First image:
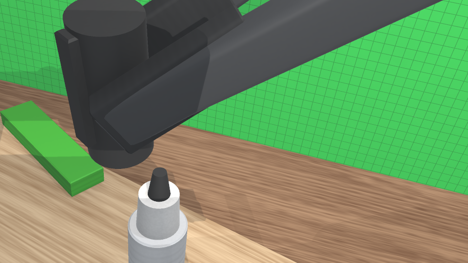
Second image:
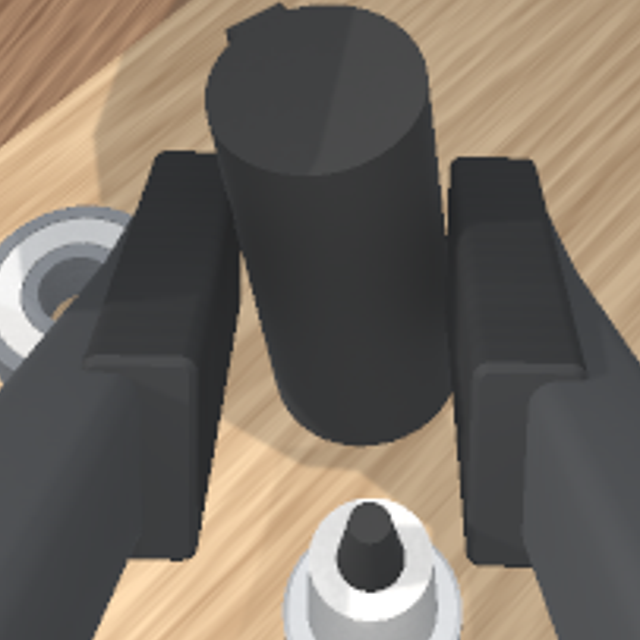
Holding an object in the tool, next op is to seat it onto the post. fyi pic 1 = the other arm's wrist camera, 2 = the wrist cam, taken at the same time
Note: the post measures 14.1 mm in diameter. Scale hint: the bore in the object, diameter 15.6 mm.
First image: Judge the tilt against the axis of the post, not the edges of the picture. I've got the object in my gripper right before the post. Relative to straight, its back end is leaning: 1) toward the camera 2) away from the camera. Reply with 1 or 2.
1
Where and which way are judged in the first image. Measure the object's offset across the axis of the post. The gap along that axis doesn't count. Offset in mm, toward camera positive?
1.4 mm
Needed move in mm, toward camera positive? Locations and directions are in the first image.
-1.4 mm
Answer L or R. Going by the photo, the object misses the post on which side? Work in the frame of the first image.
L
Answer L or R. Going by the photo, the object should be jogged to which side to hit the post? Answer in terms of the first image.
R
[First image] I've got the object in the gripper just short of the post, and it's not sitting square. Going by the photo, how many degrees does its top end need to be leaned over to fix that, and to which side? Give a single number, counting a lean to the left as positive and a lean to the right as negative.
-3.6°
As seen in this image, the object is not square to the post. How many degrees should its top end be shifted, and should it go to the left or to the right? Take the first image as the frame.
3.6 degrees, to the right
